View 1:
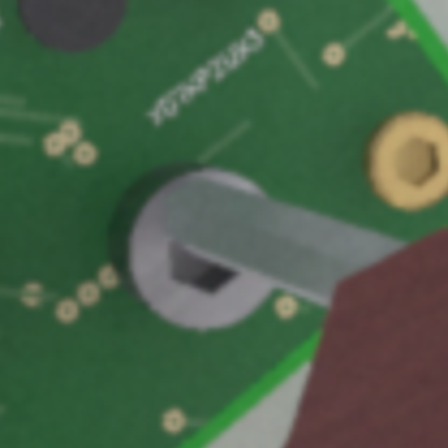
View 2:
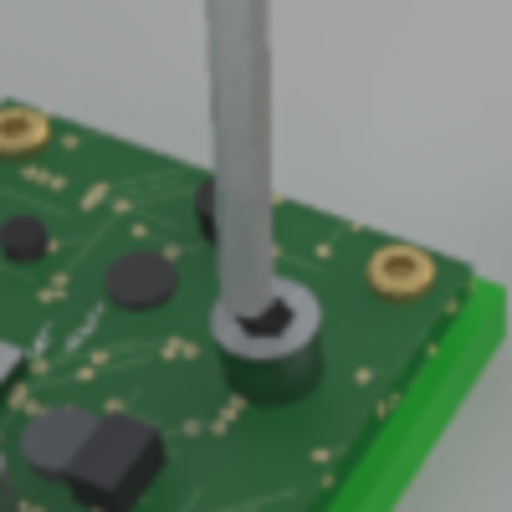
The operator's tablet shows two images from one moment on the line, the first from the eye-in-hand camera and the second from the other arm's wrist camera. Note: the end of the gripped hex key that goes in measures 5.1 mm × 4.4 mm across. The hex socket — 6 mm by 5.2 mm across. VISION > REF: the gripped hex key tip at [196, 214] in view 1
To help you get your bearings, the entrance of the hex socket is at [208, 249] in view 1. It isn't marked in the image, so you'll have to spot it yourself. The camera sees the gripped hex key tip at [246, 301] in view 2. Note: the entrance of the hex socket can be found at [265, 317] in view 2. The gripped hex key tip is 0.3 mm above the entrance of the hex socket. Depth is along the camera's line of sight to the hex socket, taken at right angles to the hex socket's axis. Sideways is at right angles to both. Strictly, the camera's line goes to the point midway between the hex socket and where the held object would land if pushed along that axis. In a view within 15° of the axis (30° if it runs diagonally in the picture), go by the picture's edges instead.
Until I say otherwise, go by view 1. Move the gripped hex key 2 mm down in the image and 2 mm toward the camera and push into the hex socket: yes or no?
No. That move goes the wrong way. Swing the gripped hex key's back end 6 degrees toward the camera, pivoting on its tip. Roll it 8 degrees counterclockwise, as seen from its back end. Move the gripped hex key 2 mm down in the image and 2 mm away from the camera. Then push it straight in.
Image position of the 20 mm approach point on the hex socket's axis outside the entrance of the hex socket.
[293, 289]
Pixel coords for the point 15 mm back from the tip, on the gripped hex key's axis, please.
[284, 246]
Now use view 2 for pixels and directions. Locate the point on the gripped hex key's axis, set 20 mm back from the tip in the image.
[241, 133]
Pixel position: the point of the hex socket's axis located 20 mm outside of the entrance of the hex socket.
[235, 153]
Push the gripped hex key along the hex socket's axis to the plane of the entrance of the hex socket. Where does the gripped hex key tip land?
[247, 304]
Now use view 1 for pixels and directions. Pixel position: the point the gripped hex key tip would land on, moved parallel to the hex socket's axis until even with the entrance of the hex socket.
[194, 214]
